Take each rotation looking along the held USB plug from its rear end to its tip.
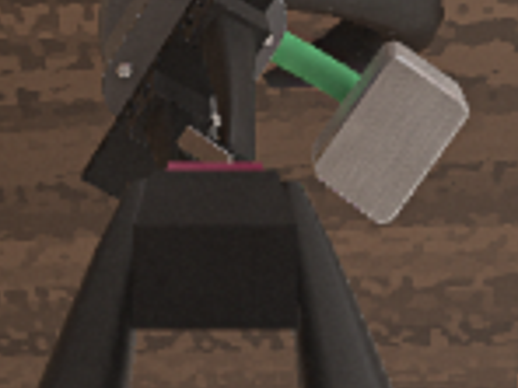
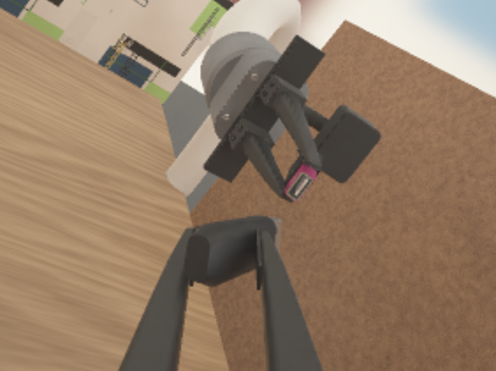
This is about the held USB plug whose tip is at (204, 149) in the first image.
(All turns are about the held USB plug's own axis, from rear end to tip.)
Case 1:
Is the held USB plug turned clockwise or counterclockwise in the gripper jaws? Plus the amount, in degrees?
Clockwise, 7 degrees
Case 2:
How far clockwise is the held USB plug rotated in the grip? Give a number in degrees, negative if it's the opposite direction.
7
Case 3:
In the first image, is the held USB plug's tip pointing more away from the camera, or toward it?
Toward
